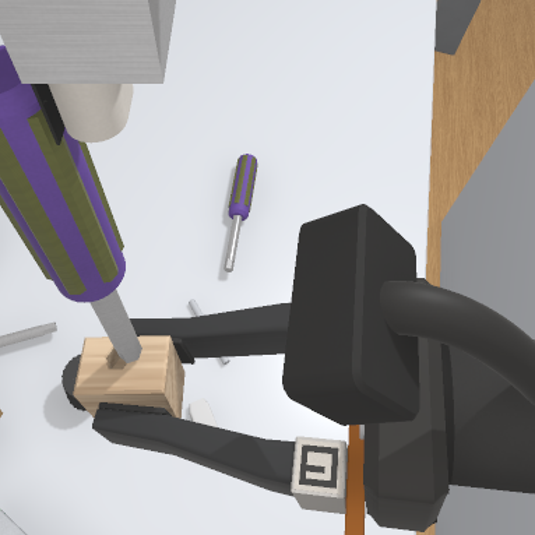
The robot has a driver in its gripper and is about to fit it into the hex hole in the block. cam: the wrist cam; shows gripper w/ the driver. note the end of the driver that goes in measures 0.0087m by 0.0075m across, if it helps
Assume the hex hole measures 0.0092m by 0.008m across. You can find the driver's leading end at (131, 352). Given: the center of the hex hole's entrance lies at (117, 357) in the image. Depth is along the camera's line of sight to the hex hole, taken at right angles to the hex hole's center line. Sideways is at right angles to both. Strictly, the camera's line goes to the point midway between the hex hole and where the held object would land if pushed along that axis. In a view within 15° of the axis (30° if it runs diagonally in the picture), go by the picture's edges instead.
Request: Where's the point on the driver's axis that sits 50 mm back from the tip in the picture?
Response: (101, 292)
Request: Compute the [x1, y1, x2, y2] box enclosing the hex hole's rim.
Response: [106, 347, 129, 368]
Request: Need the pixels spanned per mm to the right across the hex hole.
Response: 2.8
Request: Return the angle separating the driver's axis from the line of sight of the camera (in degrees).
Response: 24 degrees
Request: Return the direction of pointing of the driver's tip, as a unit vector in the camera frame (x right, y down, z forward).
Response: [0.00, 0.61, 0.79]
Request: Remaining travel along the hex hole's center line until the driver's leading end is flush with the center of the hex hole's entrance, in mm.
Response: 1 mm
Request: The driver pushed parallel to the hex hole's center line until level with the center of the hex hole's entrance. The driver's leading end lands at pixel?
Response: (131, 354)
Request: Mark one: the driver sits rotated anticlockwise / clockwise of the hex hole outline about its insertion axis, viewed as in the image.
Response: anticlockwise
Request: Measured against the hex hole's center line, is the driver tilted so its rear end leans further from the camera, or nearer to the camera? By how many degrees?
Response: Nearer, 3 degrees
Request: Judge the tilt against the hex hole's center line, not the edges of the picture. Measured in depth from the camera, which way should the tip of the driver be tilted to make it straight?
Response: Toward the camera
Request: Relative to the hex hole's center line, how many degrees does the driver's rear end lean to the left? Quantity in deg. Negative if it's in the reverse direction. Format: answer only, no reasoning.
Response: -1
